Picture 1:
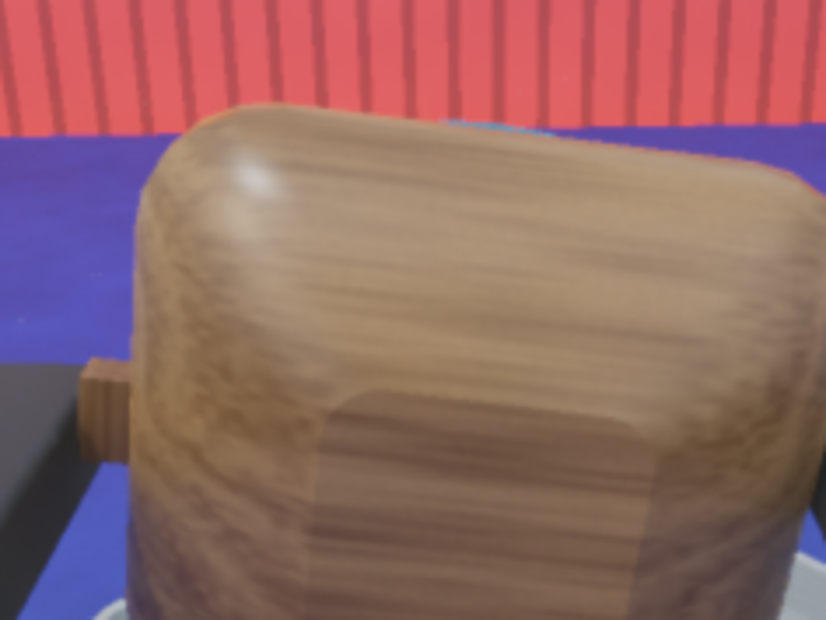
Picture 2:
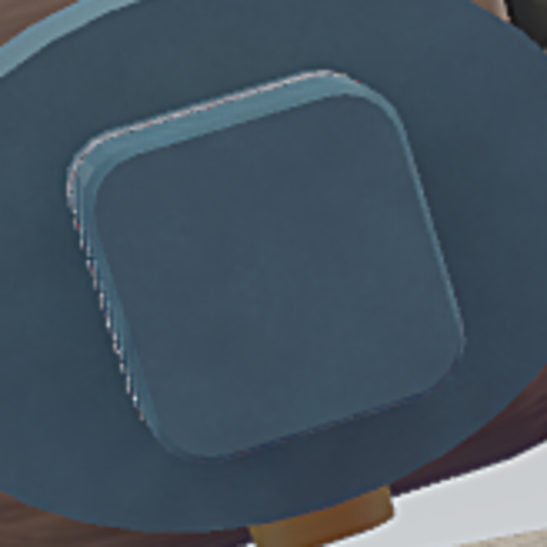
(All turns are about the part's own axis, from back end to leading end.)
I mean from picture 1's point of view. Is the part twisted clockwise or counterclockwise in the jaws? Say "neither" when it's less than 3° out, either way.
Clockwise
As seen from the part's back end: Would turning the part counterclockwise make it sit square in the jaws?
Yes
